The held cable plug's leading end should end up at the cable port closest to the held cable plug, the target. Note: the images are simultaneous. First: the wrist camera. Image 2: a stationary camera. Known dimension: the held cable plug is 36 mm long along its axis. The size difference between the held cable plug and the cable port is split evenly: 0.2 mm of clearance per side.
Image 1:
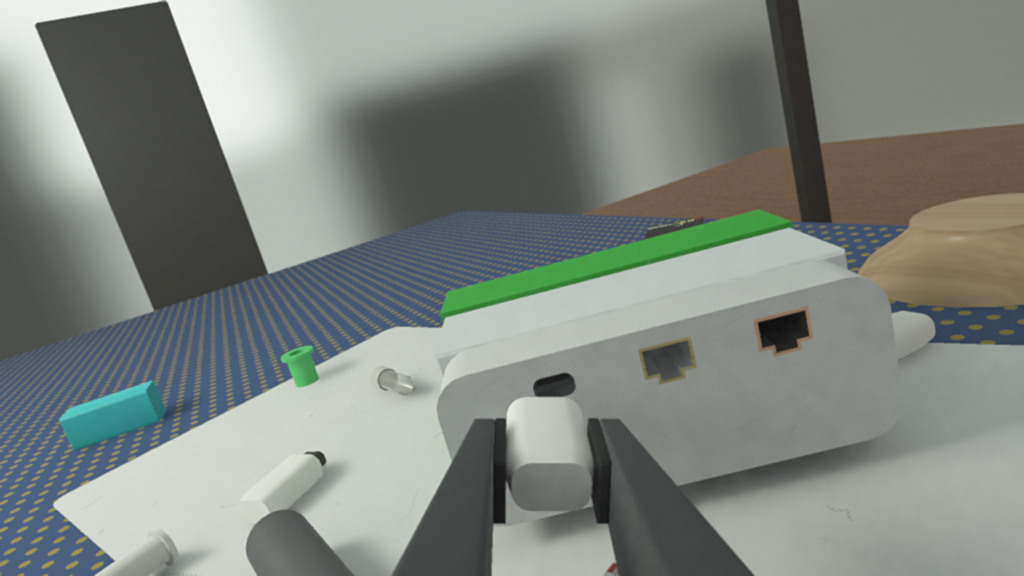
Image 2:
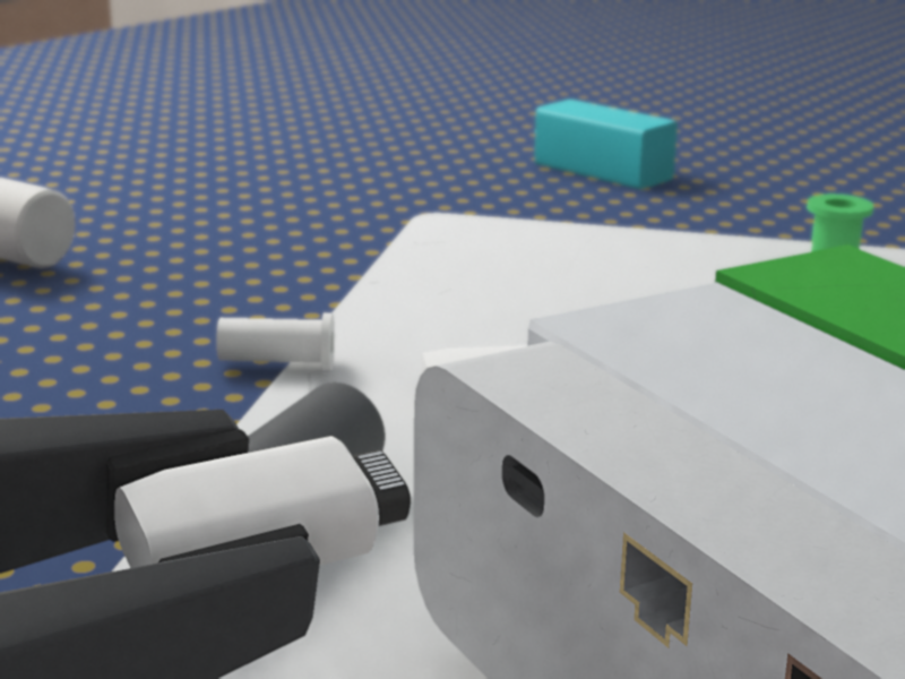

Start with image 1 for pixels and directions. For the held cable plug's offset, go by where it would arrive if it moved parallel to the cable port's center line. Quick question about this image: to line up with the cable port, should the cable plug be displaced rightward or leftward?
It should be displaced rightward.
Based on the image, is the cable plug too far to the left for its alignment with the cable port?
Yes
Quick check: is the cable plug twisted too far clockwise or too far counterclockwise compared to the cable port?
clockwise
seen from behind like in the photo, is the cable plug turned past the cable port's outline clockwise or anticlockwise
clockwise
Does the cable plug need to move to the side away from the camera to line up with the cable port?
Yes
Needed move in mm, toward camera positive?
-3 mm
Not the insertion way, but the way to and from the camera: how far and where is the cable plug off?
3 mm too close to the camera
